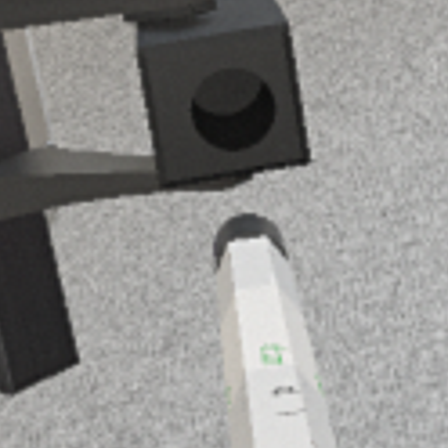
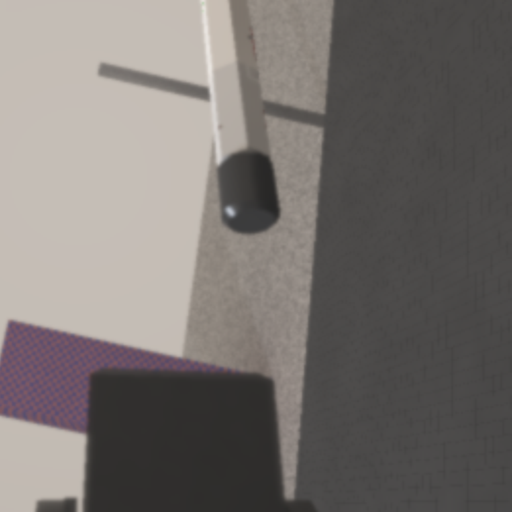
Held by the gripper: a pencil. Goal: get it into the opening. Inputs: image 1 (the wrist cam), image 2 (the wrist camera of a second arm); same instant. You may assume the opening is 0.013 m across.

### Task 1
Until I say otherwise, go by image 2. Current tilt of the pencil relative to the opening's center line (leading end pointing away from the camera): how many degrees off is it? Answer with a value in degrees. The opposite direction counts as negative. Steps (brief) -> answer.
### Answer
Leading end at x=251, y=222
50 mm back along its center line: x=224, y=6
If it were straight, that would be at x=232, y=9
The difference has a component of 4.5 px toward the camera
At about 3.96 px/mm, that's 4.5 / 3.96 = 1.1 mm
Its tail end leans asin(1.1 / 50) = 1° that way, so its leading end points away from the camera
So: 1
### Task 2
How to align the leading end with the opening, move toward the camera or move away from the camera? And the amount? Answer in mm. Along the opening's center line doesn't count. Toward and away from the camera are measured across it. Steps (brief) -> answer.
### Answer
Image 2: leading end at x=251, y=222, opening at x=178, y=405
Image 1: leading end at x=248, y=245, opening at x=233, y=109
Let g be the gap along the axis, d the offset away from image 2's camera, and s the offset to the right in image 2
s ≈ 11.8 mm
In image 2 it looks 27.9 mm out along the axis: 0.93 g - 0.36 d + 0.02 s = 27.9
In image 1 it looks -3.0 mm across the axis (right is positive): 0.98 d - 0.22 s = -3.0
Solving: g = 29.6 mm, d = -0.4 mm
So: Away, 0.4 mm
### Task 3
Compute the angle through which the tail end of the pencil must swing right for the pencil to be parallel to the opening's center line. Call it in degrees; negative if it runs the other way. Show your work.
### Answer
Leading end at x=251, y=222
50 mm back along its center line: x=224, y=6
If it were straight, that would be at x=232, y=9
The difference has a component of 8.4 px left
At about 5.23 px/mm, that's 8.4 / 5.23 = 1.6 mm
Its tail end leans asin(1.6 / 50) = 2° that way, so its leading end points right
So: 2
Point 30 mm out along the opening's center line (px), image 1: x=247, y=159
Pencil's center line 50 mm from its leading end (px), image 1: x=272, y=386
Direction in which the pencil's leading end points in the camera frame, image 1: [0.03, -0.12, 0.99]
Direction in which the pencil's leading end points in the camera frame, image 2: [-0.02, 0.81, -0.59]
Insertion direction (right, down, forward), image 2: [-0.06, 0.79, -0.60]
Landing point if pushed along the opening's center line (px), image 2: x=267, y=404
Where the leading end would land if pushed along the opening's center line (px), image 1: x=234, y=185
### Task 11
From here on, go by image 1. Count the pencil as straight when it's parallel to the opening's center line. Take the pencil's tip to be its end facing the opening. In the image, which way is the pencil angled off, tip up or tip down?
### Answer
Tip down
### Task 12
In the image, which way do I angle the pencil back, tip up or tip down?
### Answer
Tip up
